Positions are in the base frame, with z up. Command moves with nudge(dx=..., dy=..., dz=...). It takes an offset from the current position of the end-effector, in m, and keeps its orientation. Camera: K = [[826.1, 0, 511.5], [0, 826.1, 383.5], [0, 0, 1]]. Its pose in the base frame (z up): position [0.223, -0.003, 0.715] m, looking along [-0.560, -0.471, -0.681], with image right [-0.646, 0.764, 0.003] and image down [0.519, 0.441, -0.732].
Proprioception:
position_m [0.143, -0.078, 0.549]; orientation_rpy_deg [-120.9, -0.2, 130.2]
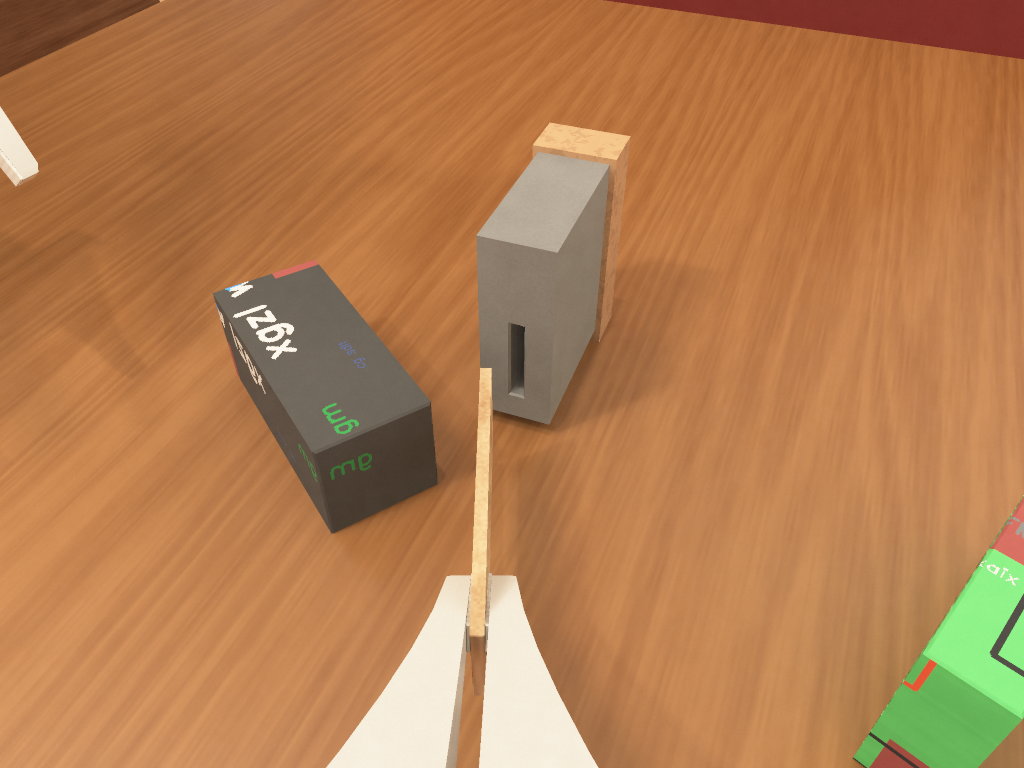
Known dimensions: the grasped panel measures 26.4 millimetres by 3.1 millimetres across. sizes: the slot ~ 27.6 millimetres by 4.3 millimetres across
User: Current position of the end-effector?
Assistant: [0.143, -0.078, 0.549]

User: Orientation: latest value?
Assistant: [-120.9, -0.2, 130.2]

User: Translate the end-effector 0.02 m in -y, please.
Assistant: nudge(dx=0.000, dy=-0.020, dz=0.000)

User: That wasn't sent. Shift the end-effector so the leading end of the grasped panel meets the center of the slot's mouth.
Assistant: nudge(dx=-0.020, dy=-0.006, dz=-0.002)
